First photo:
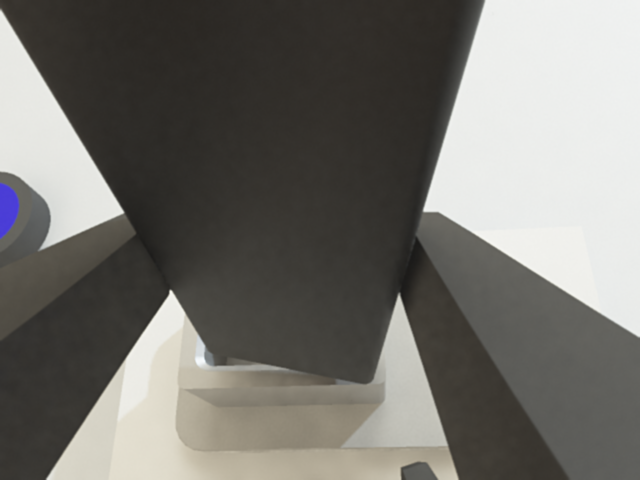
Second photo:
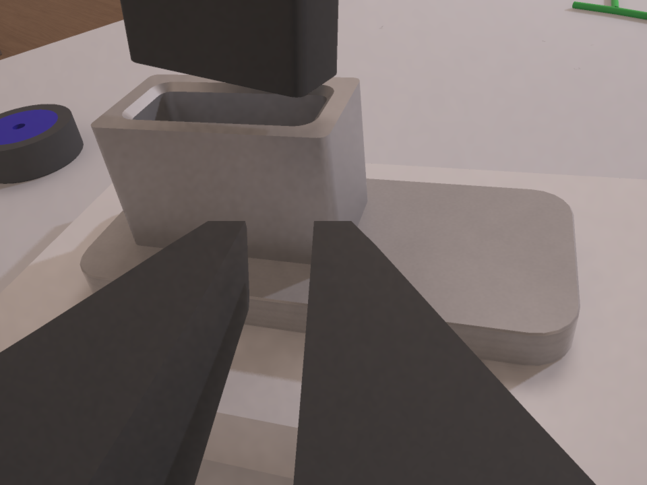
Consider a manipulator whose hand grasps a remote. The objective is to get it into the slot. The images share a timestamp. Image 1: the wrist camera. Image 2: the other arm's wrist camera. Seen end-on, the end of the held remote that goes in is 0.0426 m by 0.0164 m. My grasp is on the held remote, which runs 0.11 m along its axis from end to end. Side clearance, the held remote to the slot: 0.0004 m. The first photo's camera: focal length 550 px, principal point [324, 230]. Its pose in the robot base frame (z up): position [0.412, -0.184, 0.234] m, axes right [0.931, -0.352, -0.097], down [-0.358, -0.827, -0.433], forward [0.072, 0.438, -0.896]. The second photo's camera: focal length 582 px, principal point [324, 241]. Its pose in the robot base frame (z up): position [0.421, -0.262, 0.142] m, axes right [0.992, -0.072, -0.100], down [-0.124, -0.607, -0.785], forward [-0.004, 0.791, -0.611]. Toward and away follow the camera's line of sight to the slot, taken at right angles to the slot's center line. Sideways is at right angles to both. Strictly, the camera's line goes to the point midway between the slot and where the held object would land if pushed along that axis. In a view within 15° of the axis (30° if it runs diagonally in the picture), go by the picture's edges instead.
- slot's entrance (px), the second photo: [227, 101]
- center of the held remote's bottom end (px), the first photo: [294, 337]
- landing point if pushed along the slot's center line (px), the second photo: [240, 111]

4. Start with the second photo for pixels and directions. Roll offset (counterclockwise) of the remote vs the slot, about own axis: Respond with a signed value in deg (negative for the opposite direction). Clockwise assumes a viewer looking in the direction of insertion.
-12

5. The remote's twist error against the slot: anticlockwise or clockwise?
The twist error is clockwise.
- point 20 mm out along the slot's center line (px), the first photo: [267, 309]

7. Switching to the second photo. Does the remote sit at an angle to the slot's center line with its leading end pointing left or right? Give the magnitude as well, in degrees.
left, 7°

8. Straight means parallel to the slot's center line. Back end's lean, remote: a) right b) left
a
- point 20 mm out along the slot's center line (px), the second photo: [207, 11]

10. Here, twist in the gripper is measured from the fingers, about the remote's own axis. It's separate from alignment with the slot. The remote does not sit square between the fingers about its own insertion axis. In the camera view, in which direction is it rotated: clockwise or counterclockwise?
Clockwise

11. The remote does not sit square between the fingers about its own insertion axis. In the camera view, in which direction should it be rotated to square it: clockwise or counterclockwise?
Counterclockwise
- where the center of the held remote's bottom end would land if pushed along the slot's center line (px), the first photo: [299, 347]
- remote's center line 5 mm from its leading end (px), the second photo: [229, 42]
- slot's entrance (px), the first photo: [281, 331]

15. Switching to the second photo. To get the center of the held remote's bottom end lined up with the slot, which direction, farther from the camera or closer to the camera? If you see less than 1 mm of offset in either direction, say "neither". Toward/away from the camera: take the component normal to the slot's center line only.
farther

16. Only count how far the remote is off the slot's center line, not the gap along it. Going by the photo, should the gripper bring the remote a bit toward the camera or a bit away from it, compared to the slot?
A bit away from the camera, 6.4 mm.

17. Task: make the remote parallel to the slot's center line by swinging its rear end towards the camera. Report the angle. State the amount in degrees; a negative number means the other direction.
1
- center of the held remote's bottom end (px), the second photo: [231, 67]
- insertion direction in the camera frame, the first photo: [0.10, 0.43, 0.90]
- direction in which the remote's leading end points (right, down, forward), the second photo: [-0.01, 0.81, 0.59]
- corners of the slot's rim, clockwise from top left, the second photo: [125, 115], [161, 84], [329, 88], [306, 122]
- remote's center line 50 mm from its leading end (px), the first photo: [280, 243]

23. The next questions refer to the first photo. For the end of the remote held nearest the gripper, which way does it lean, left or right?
right

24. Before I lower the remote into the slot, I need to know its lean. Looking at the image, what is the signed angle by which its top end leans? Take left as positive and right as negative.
-7°

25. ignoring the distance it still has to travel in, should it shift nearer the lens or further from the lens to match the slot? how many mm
further from the lens, 6.5 mm

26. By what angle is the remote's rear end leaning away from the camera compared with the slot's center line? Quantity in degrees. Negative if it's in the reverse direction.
0
